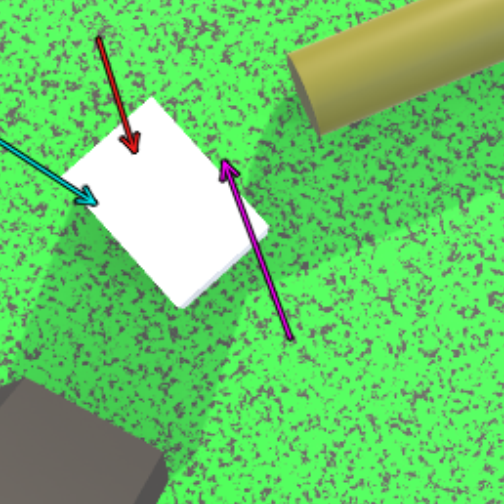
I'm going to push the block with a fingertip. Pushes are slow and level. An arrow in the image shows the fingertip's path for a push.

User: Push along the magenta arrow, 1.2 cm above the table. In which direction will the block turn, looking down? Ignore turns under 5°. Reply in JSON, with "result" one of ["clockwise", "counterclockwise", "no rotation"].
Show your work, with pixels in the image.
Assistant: The push goes from (290, 338) to (224, 162).
In the image, it goes mostly up.
The center of mass is at (168, 206).
The push's line passes right of the center of mass.
Pushing up, right of the center of mass, turns it counterclockwise.
Answer: {"result": "counterclockwise"}
